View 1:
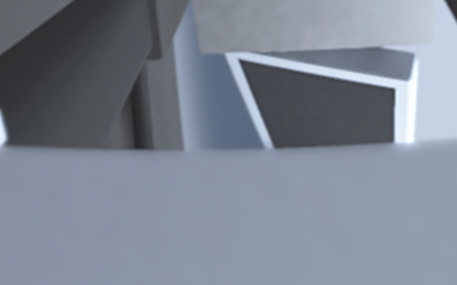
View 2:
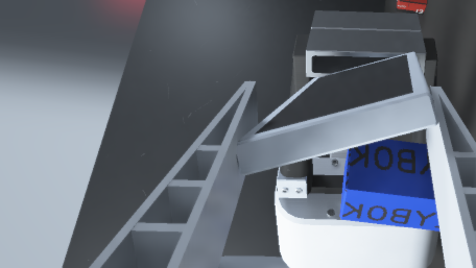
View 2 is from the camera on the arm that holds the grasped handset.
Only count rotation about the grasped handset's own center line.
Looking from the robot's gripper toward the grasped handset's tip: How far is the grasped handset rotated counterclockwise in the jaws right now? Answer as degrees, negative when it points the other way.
17.0
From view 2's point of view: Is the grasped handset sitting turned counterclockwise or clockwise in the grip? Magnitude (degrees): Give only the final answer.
counterclockwise, 17.0 degrees
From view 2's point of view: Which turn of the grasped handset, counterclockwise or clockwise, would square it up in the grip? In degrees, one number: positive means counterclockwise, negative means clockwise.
-17.0
